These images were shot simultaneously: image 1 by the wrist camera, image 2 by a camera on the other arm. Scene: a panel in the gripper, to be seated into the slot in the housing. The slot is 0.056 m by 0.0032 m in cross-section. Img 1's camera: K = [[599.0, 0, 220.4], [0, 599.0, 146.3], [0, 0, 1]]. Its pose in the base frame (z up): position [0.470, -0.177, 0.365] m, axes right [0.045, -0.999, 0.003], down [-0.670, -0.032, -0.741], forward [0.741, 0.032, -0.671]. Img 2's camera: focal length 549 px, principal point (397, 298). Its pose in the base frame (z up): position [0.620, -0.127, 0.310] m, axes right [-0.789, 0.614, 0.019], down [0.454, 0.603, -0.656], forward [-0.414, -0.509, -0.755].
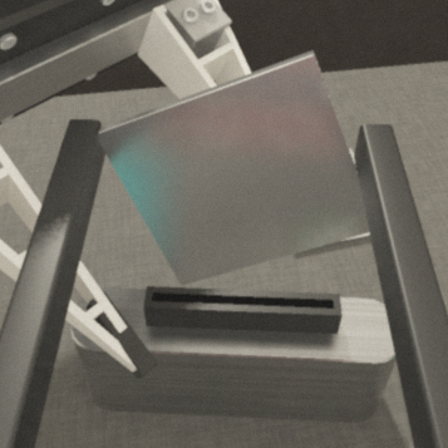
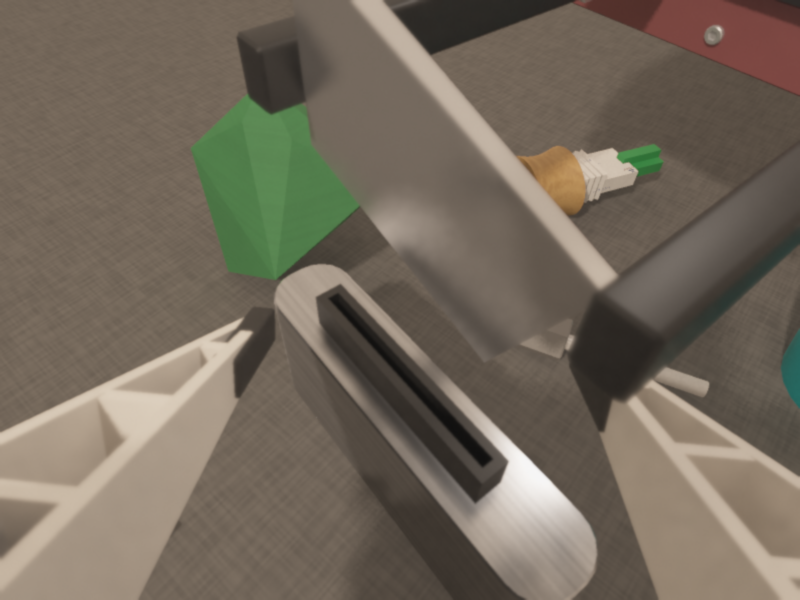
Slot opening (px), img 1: (242, 300)
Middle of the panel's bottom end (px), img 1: (275, 256)
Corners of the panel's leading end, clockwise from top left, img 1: (182, 279), (376, 224), (378, 230), (181, 285)
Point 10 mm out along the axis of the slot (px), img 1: (243, 281)
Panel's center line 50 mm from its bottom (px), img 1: (200, 96)
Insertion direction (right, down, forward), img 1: [0.00, 0.74, 0.67]
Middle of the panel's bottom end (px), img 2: (400, 245)
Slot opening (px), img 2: (401, 369)
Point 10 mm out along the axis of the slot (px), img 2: (402, 343)
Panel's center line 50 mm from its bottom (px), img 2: (441, 93)
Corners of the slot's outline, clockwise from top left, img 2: (327, 298), (338, 292), (494, 459), (482, 468)
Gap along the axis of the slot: 29.3 mm
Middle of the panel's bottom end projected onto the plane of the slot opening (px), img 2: (397, 335)
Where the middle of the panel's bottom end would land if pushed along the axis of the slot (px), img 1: (269, 316)
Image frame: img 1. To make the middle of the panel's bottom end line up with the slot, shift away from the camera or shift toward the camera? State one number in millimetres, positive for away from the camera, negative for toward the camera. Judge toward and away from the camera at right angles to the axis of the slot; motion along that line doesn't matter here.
4.6
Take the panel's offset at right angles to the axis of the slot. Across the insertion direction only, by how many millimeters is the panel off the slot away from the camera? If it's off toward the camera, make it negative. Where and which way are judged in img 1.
-4.6 mm
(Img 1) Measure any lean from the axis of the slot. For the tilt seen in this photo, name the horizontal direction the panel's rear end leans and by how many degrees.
Left, 24°
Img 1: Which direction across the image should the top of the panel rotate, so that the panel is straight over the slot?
Right
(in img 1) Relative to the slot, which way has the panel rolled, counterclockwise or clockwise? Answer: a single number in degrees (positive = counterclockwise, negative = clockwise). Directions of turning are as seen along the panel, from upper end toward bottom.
1
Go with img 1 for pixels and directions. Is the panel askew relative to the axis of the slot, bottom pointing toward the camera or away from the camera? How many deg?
Toward, 13°
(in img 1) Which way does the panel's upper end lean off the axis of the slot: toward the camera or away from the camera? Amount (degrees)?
Away, 13°
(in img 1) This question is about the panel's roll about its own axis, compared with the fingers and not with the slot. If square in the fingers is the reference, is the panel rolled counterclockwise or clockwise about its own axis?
Clockwise
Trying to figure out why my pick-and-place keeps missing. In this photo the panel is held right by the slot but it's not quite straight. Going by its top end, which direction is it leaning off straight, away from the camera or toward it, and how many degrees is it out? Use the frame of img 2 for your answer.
Toward the camera, 27°
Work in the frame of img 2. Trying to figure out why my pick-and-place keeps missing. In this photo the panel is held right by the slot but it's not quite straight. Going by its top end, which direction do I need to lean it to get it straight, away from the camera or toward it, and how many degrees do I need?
Away from the camera, 27°
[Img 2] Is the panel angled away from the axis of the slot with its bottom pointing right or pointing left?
Left
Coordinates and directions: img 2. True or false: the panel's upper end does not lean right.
false
